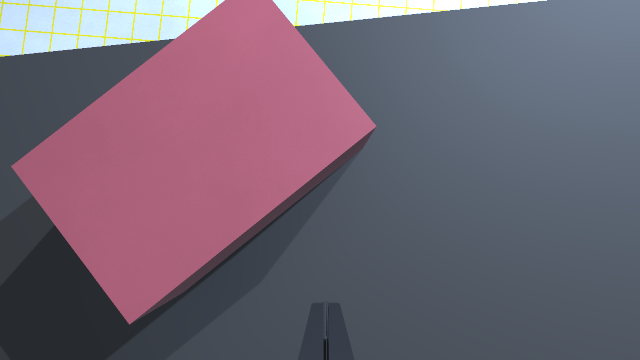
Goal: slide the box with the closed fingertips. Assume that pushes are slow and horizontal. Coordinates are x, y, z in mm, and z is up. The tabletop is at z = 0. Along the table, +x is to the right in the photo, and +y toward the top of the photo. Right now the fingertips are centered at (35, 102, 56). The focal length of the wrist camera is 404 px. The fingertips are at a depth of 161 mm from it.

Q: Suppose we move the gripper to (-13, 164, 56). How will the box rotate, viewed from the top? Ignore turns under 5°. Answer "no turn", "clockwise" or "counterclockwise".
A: no turn

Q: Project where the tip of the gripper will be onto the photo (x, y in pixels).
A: (208, 157)

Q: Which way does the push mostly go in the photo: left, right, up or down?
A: up

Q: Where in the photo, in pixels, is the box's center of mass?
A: (214, 156)
